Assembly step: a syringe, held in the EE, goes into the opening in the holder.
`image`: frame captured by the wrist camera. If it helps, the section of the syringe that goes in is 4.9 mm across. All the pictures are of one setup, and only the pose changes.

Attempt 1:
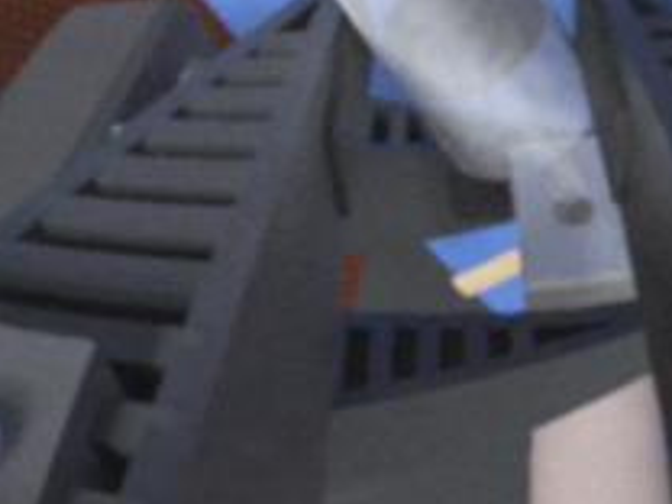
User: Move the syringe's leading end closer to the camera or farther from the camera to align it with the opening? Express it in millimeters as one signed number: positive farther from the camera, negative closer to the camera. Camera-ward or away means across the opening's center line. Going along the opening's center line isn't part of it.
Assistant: +3.7

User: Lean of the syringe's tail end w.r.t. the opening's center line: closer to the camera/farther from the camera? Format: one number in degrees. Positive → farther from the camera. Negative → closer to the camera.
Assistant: -6

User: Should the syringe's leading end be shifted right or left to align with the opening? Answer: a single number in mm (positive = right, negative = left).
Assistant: +0.1
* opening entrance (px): [573, 210]
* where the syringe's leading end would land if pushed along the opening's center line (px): [572, 228]

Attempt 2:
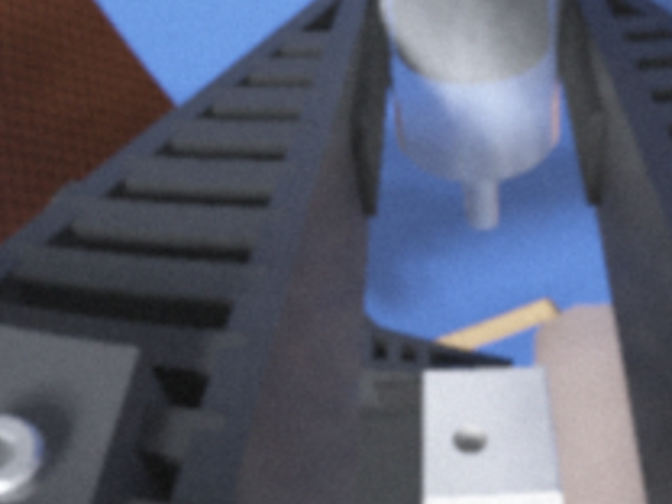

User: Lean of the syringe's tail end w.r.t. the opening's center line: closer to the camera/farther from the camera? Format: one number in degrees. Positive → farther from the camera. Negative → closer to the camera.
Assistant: 0

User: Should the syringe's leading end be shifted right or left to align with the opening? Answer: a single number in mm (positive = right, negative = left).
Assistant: -4.7
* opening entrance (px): [469, 439]
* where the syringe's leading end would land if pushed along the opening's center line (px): [495, 438]

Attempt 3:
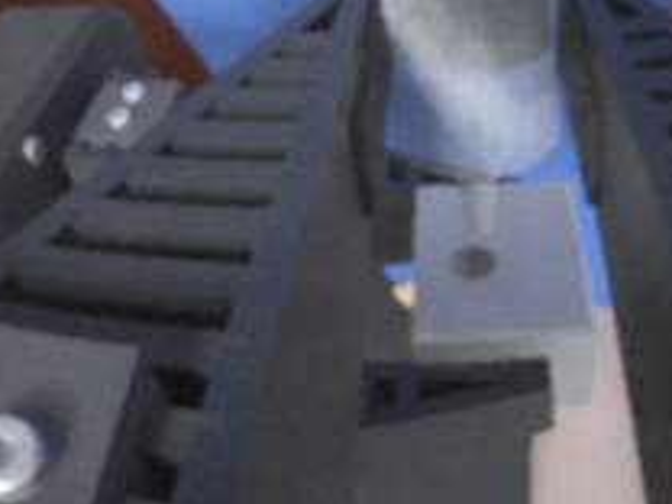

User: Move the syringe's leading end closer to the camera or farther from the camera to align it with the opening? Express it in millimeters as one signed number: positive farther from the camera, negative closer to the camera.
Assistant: +2.0

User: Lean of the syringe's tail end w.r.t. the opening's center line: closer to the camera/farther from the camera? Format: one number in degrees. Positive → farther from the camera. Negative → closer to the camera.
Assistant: +4

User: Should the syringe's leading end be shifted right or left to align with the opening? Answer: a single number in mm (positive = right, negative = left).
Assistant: -1.1
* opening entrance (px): [473, 262]
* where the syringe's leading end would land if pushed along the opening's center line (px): [481, 272]
